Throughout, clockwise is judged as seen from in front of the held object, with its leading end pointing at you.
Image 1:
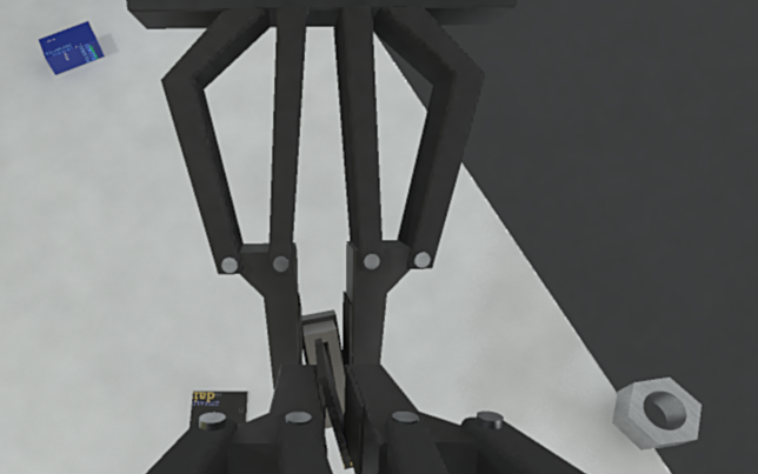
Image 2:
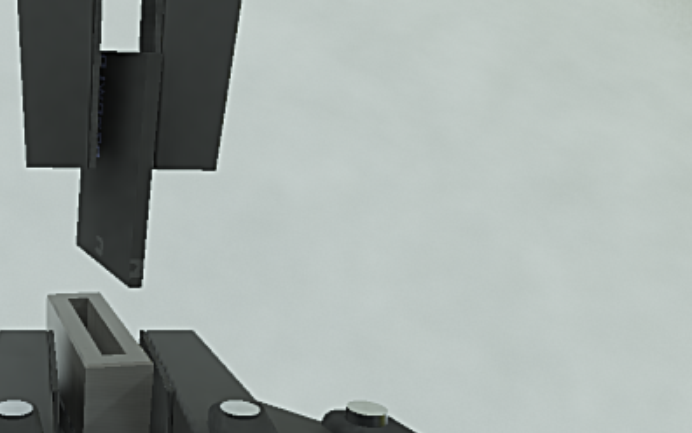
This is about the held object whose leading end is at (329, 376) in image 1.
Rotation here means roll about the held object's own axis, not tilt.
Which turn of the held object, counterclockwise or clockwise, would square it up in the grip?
counterclockwise
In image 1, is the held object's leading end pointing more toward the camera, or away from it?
away
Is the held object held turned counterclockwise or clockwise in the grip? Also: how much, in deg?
clockwise, 16°
